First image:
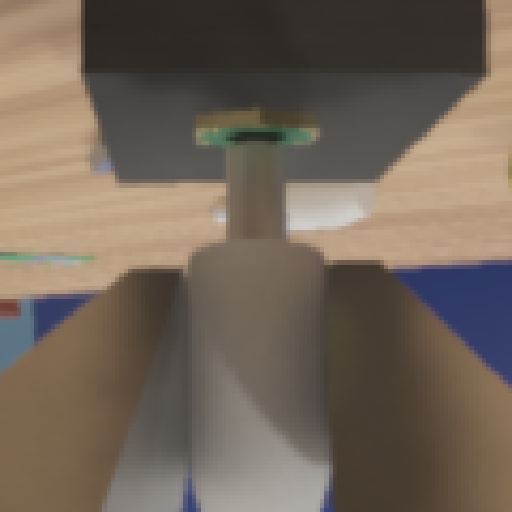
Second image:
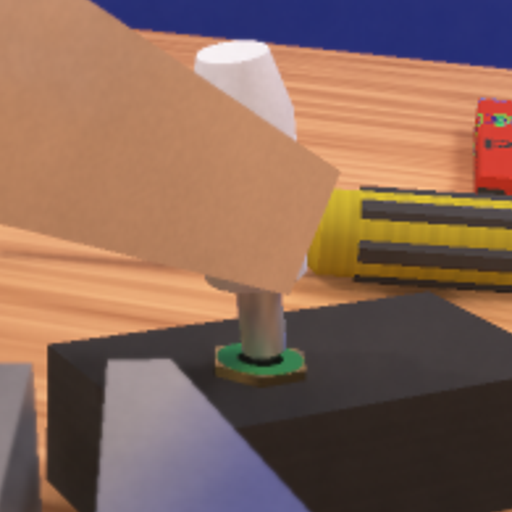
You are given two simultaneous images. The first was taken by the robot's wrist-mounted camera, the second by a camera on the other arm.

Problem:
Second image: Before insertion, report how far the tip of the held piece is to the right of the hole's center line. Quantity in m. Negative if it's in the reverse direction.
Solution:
0.0005
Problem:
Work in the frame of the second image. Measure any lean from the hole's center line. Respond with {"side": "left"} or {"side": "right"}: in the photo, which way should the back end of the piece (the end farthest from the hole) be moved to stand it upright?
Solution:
{"side": "right"}
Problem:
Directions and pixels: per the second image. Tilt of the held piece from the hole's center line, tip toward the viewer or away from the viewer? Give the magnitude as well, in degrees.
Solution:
Away, 7 degrees
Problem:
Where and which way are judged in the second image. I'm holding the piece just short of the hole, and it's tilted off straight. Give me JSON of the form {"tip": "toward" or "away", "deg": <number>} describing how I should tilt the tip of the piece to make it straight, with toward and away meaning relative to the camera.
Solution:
{"tip": "toward", "deg": 7}
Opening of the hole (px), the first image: (255, 136)
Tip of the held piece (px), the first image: (256, 144)
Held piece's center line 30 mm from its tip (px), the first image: (260, 471)
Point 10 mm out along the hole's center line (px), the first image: (257, 245)
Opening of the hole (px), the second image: (260, 358)
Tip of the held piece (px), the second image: (265, 353)
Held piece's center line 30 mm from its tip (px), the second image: (239, 115)
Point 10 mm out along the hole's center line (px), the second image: (266, 279)
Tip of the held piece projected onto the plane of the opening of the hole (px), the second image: (264, 357)
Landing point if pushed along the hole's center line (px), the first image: (256, 138)
